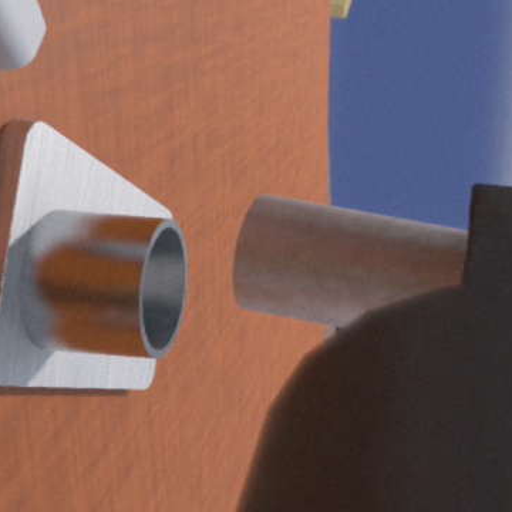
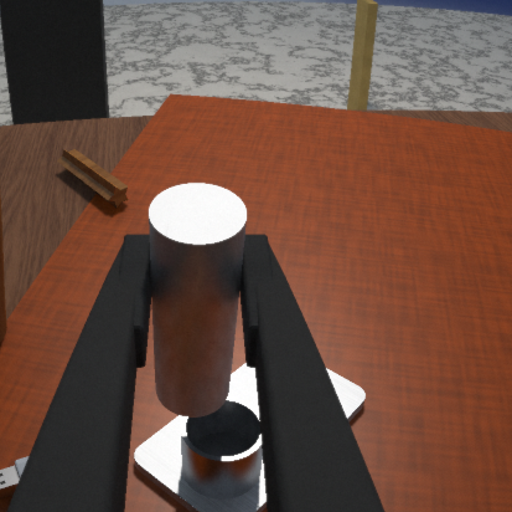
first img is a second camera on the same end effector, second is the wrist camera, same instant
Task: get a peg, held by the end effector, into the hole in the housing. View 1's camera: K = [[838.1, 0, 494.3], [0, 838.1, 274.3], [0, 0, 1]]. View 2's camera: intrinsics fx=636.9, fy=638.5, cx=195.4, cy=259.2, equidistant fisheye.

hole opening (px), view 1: [165, 288]
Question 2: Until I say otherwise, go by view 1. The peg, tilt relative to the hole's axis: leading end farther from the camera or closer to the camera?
farther
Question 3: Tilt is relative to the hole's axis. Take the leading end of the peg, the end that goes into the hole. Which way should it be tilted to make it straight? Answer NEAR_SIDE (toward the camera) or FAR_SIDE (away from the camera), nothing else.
NEAR_SIDE
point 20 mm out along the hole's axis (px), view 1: [267, 296]
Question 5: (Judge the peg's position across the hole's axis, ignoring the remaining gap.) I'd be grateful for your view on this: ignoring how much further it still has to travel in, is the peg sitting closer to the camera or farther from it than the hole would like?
closer
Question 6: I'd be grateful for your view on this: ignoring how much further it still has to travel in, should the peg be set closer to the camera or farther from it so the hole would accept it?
farther
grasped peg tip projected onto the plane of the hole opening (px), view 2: [192, 425]
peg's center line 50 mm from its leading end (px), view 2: [196, 267]
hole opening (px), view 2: [223, 427]
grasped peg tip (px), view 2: [192, 386]
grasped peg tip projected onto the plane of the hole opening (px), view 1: [160, 243]
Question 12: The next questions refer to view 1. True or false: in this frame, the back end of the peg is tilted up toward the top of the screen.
False
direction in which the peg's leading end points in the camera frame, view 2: [-0.02, 0.74, 0.68]
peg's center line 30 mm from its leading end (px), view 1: [406, 279]
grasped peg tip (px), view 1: [255, 251]
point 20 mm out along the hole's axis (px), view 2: [225, 384]
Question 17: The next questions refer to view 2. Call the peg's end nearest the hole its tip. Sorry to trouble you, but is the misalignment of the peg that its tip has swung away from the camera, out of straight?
Yes
